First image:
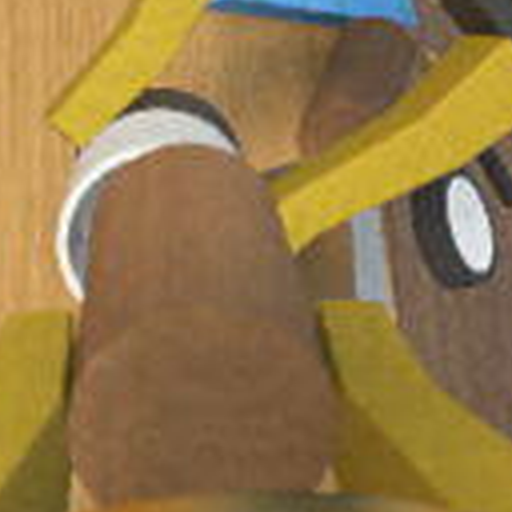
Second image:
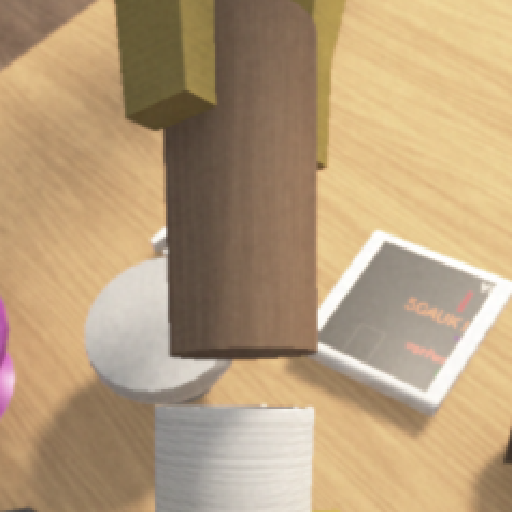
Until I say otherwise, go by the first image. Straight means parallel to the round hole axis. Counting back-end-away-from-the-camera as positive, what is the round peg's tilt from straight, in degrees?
2.5 degrees
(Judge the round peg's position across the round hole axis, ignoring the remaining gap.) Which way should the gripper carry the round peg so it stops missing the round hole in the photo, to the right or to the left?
It should carry it to the left.
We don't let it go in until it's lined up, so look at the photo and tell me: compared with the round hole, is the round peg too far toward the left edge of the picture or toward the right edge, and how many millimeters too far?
Toward the right edge, 4.1 mm
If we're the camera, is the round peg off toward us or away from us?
toward us
